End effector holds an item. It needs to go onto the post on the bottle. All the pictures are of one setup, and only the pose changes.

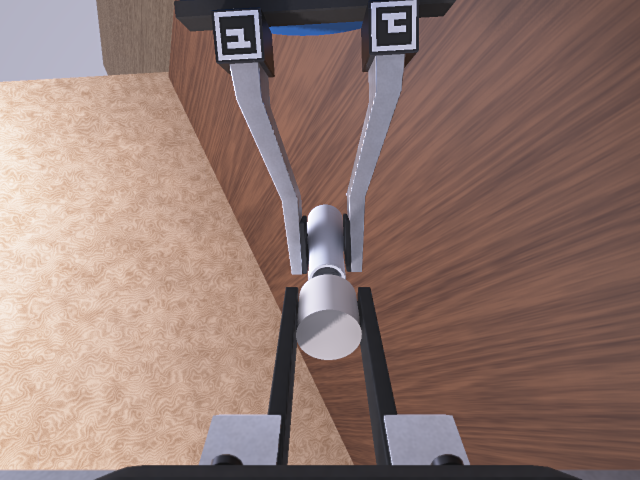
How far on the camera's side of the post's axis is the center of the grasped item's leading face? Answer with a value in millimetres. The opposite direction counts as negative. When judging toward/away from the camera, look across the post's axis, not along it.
0.0

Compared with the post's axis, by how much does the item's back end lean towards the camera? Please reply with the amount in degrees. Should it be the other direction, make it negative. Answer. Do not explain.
0
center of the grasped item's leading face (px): (327, 297)
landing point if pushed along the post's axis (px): (327, 280)

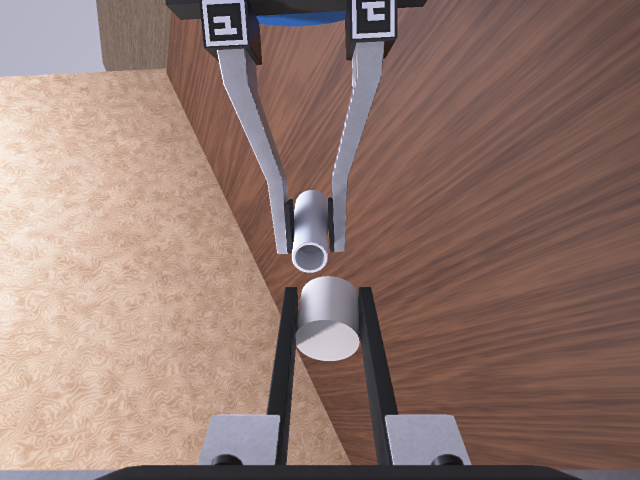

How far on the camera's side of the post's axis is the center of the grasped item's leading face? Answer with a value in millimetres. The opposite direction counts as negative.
-3.7

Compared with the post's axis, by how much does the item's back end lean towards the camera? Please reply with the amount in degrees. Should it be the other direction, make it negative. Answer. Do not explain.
-9
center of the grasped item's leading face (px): (329, 296)
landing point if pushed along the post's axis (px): (328, 266)

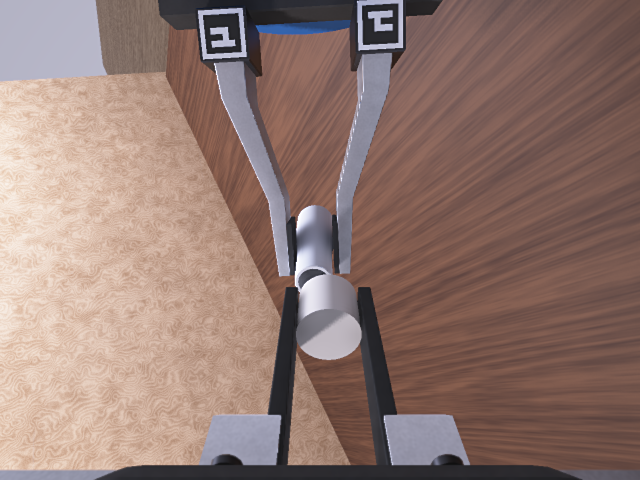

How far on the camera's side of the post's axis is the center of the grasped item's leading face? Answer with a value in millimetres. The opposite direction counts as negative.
-0.4

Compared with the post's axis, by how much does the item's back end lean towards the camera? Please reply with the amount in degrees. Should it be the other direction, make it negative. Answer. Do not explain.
1
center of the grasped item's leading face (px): (327, 298)
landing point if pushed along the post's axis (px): (327, 283)

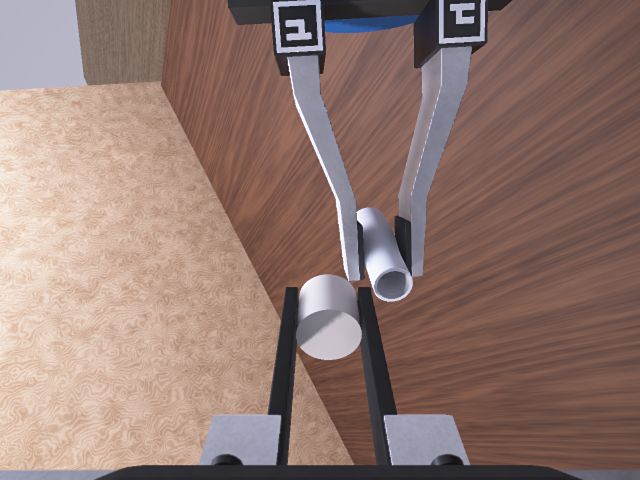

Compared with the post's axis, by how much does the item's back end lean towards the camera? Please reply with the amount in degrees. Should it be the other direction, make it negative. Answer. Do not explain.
-1
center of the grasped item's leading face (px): (327, 297)
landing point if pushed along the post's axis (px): (327, 295)

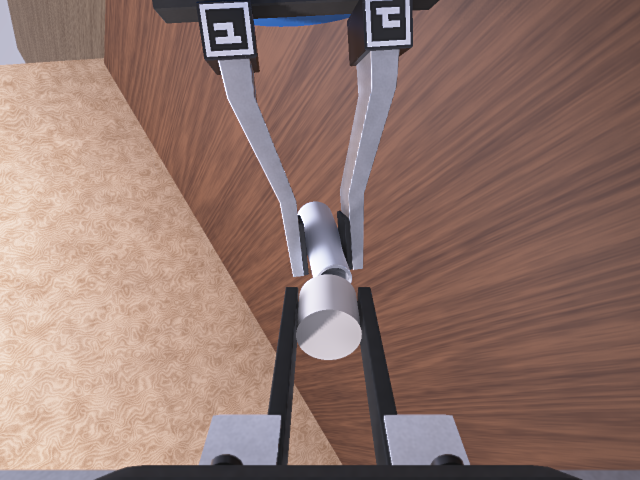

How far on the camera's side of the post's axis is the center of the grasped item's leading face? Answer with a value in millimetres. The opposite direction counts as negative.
0.9

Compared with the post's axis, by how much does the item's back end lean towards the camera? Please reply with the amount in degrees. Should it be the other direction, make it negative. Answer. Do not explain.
4
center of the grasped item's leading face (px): (327, 297)
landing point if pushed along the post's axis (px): (323, 281)
